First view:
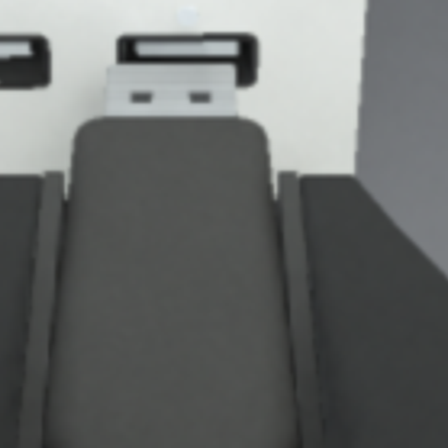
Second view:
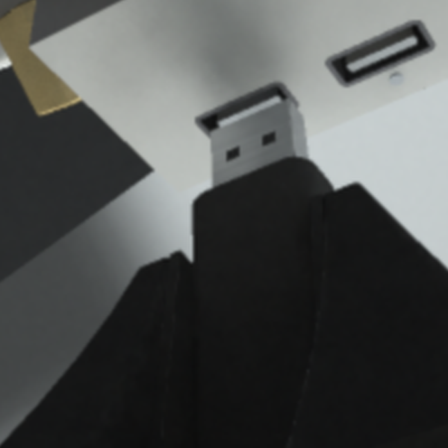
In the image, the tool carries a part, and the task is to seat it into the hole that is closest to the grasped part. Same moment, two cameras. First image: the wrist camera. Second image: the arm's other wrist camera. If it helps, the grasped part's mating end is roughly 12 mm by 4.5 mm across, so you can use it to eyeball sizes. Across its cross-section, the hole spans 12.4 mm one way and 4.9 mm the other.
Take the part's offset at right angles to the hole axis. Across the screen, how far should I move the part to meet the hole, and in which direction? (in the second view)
1.2 mm to the left
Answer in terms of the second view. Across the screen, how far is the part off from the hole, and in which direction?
1.2 mm to the right
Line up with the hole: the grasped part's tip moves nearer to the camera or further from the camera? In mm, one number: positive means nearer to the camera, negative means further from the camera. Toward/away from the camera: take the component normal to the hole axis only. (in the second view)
-1.1
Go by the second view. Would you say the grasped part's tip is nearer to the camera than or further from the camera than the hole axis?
nearer
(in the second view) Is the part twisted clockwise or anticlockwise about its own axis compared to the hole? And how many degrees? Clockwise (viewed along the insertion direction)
0°
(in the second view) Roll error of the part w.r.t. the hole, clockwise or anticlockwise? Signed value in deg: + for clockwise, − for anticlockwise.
0
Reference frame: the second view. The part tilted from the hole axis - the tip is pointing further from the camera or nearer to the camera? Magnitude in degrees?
0°
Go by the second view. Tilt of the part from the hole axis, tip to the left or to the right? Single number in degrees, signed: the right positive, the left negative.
0
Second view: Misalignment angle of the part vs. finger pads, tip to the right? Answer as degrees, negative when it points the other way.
0
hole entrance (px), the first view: [187, 61]
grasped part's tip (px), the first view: [170, 82]
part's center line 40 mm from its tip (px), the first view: [170, 402]
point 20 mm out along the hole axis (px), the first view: [189, 190]
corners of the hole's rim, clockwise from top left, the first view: [122, 40], [251, 39], [250, 81], [124, 82]
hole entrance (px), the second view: [246, 112]
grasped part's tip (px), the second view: [256, 123]
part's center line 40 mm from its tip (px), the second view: [279, 406]
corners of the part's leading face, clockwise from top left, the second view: [209, 130], [288, 96], [304, 116], [226, 149]
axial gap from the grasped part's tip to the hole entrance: 3.2 mm
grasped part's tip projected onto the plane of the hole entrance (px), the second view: [255, 106]
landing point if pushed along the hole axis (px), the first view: [170, 64]
